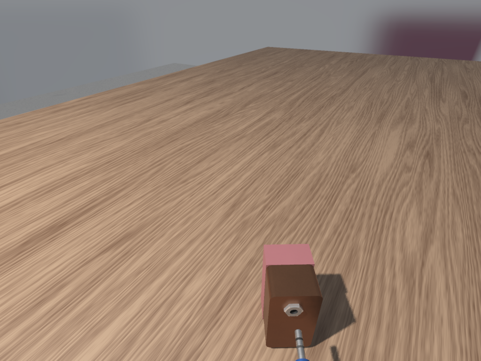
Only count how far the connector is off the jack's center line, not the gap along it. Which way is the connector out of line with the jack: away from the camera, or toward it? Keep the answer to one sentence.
It is out of line toward the camera.
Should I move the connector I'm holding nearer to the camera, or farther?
I should move it farther.
